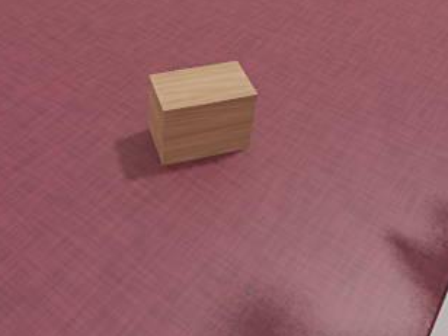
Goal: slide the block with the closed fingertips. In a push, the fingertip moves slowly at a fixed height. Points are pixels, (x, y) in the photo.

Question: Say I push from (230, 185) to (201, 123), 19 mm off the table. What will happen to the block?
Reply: It slides along with almost no turn.
